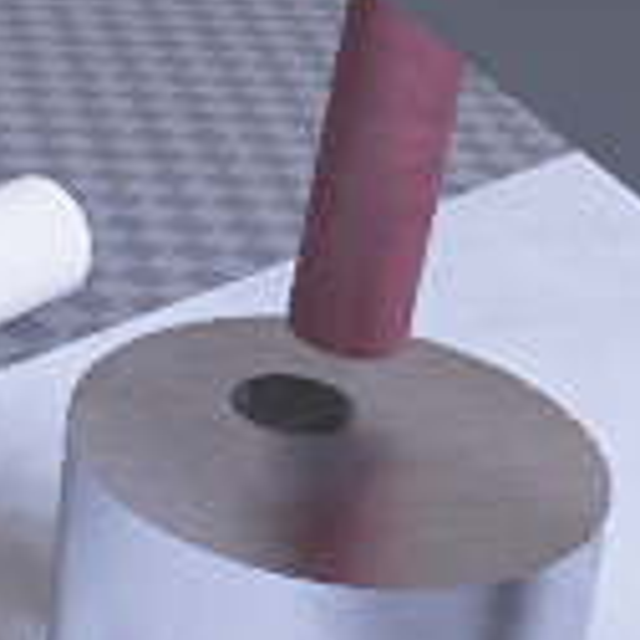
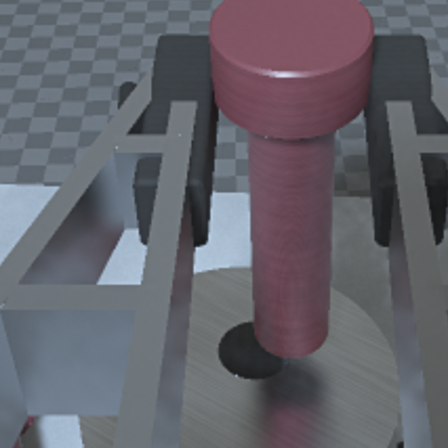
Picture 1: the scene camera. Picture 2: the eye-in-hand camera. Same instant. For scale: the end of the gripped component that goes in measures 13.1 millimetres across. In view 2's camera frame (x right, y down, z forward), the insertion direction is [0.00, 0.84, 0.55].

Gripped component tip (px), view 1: (346, 327)
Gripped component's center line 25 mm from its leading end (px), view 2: (291, 228)
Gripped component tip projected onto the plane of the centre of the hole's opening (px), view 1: (338, 390)
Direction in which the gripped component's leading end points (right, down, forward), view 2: [0.00, 0.79, 0.61]
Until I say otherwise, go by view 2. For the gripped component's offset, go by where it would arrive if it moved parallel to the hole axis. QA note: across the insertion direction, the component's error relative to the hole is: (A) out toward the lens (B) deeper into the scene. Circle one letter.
A
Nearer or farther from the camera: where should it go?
farther
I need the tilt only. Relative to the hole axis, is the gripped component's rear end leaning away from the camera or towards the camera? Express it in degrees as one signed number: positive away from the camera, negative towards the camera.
-5
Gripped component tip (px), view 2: (291, 326)
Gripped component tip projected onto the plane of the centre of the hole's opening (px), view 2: (291, 354)
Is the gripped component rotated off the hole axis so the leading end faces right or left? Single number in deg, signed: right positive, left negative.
0
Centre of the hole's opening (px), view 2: (255, 349)
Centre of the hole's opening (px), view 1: (293, 404)
